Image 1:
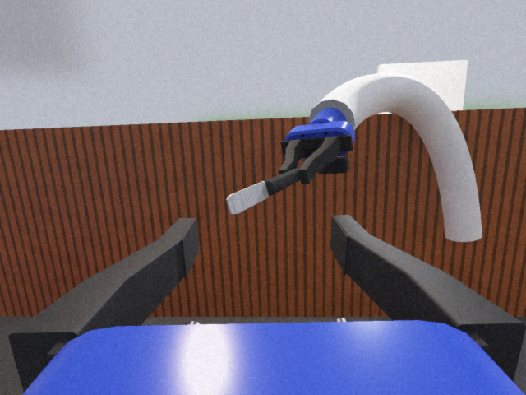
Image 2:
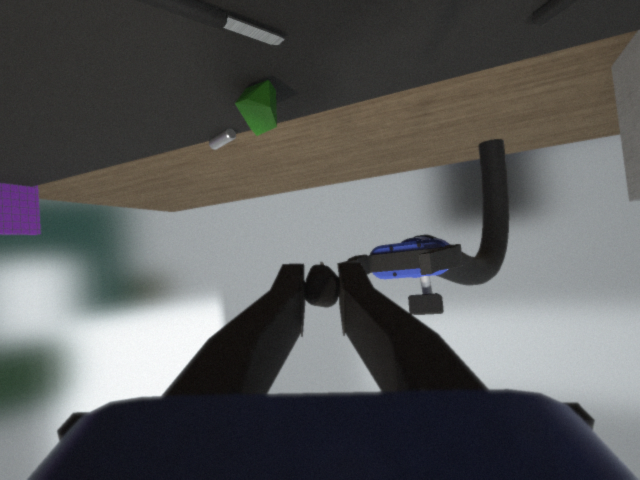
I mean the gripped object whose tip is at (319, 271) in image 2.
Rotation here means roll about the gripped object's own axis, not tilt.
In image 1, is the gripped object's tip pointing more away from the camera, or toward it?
Toward
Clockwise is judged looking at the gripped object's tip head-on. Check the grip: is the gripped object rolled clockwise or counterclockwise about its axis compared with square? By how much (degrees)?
Counterclockwise, 9.9°
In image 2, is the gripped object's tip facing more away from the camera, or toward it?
Away
